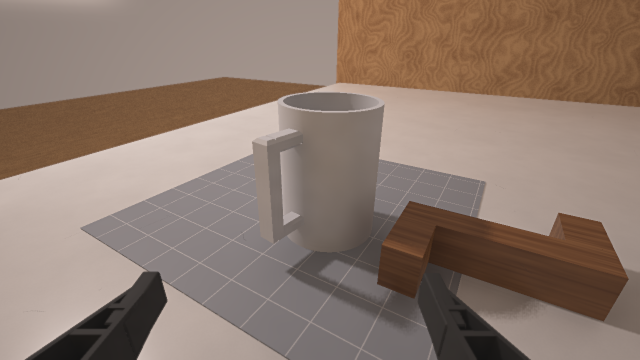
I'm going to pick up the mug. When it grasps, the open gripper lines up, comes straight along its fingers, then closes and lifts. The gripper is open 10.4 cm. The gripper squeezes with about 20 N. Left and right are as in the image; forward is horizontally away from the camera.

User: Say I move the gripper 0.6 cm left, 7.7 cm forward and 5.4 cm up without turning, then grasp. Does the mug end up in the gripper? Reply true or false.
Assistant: false

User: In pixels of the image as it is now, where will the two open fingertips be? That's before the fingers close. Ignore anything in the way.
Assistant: (196, 111) and (382, 113)

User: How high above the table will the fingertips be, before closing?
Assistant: 9.6 cm
